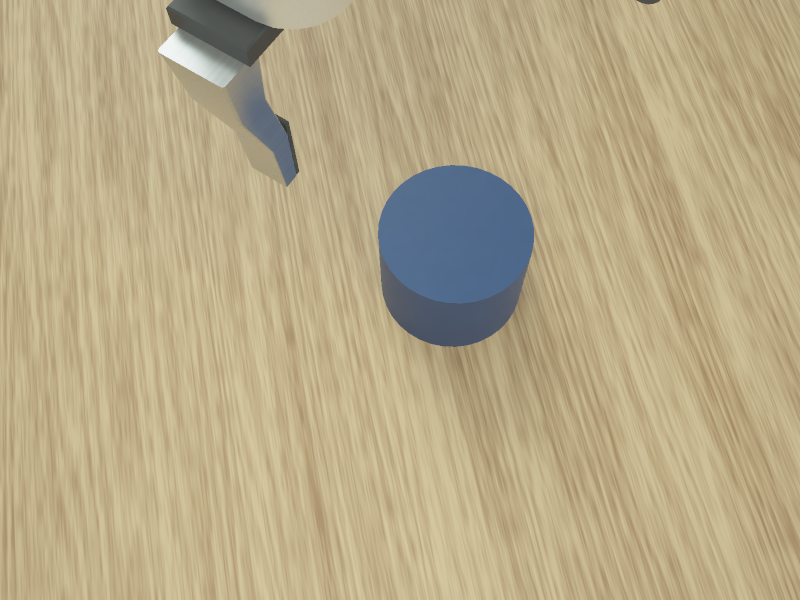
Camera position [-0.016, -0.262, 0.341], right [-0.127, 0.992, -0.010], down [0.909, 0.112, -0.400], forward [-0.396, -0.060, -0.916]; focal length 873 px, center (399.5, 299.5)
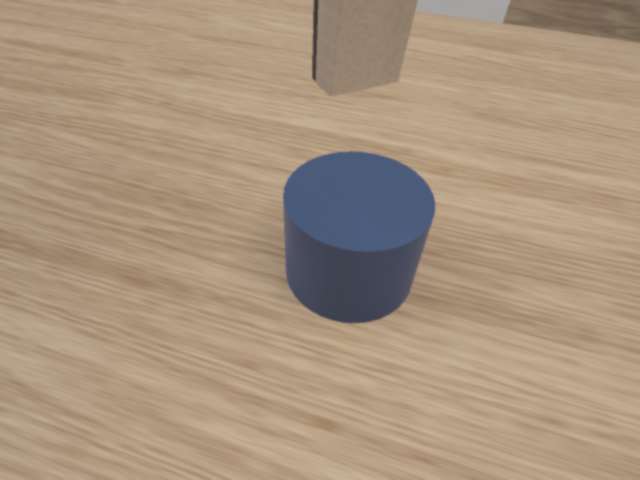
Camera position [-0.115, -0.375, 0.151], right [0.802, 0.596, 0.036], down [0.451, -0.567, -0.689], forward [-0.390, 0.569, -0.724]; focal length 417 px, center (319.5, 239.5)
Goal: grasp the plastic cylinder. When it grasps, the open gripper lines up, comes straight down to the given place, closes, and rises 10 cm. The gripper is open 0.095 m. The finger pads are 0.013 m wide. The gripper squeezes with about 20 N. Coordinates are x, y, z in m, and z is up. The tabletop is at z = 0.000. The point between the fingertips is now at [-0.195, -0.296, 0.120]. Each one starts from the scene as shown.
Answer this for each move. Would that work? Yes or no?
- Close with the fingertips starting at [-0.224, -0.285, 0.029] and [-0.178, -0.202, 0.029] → No
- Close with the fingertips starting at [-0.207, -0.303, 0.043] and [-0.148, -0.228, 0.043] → Yes
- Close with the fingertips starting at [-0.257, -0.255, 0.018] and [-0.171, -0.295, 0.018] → No
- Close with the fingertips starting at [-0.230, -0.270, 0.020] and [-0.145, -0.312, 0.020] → No
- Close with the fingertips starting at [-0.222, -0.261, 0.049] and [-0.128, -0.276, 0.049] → No
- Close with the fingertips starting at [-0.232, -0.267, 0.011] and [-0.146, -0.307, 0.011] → No
